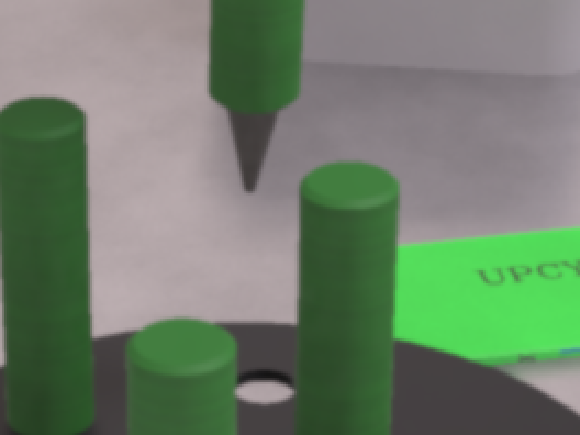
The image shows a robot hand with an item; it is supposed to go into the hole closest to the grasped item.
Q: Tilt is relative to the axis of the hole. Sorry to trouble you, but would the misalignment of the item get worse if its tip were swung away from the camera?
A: Yes

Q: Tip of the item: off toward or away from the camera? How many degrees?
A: Away, 3°

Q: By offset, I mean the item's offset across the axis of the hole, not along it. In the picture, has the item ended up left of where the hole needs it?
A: Yes

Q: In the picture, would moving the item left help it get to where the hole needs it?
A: No

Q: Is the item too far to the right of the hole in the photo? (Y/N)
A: N

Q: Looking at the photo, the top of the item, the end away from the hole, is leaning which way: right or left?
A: right

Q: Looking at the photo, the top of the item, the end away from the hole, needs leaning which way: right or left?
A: left

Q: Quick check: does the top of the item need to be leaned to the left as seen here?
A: Yes.
